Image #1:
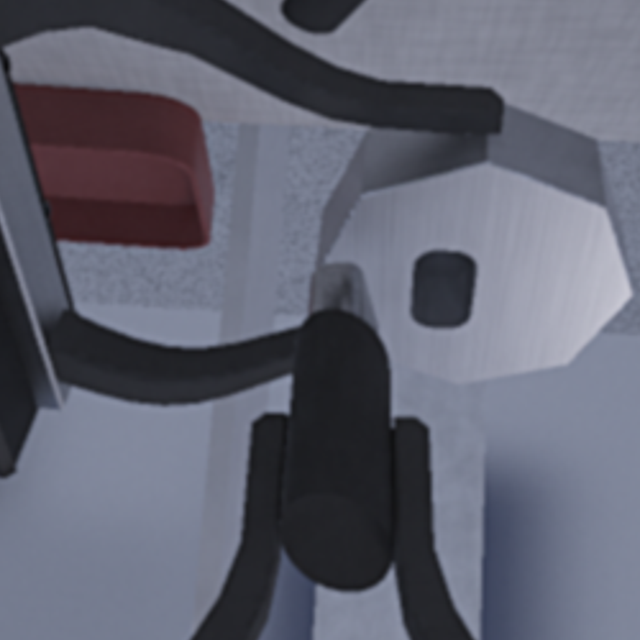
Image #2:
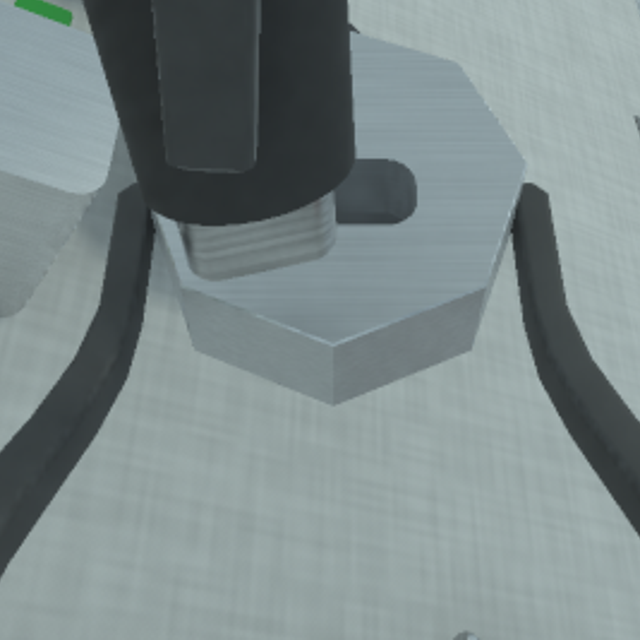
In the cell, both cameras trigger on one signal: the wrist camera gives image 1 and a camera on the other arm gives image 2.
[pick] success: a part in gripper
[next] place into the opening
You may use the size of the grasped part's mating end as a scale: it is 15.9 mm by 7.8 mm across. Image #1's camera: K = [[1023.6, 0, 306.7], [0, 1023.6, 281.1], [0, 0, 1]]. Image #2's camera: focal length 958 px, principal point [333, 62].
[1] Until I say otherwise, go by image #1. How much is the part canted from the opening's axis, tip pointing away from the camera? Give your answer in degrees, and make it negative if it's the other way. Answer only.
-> 3
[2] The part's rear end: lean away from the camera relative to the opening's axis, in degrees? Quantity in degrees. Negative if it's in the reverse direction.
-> -3
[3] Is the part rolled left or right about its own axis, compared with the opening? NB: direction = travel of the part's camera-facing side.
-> Left
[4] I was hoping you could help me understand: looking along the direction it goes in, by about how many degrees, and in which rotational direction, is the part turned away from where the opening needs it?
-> 13° counterclockwise
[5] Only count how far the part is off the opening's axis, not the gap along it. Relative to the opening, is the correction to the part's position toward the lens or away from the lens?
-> Away from the lens
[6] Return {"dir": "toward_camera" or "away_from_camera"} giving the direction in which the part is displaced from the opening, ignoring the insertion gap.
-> {"dir": "toward_camera"}
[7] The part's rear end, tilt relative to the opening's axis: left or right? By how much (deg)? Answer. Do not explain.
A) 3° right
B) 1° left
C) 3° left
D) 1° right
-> A
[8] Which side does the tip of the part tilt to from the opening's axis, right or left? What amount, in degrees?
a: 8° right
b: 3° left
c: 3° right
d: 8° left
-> b
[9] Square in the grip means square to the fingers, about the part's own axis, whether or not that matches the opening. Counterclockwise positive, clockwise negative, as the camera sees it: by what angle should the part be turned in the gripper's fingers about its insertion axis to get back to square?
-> -13°
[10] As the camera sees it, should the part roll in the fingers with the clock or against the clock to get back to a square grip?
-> with the clock
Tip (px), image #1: [345, 300]
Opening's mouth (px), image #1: [443, 291]
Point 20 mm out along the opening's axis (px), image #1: [441, 390]
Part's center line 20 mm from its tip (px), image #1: [341, 406]
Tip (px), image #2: [261, 241]
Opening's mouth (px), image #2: [344, 191]
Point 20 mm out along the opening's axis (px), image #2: [346, 84]
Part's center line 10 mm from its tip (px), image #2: [251, 182]
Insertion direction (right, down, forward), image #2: [0.00, 0.68, 0.73]
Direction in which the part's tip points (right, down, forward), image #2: [0.05, 0.71, 0.70]
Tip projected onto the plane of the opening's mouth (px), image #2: [267, 297]
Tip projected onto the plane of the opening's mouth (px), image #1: [350, 245]
